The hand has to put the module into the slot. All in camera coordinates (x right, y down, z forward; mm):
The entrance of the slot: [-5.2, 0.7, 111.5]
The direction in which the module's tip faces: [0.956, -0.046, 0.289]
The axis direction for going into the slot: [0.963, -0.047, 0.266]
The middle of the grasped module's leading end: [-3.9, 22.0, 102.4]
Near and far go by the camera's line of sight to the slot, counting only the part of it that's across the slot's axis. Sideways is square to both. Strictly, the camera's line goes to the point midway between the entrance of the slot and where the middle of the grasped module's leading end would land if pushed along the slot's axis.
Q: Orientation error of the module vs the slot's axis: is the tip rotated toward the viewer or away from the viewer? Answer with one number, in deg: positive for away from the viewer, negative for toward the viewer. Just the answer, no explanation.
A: 1

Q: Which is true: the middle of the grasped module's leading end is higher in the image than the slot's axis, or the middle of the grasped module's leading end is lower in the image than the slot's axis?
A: Lower

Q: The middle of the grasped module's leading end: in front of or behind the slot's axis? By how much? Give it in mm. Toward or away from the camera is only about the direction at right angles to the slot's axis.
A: 6.5 mm in front
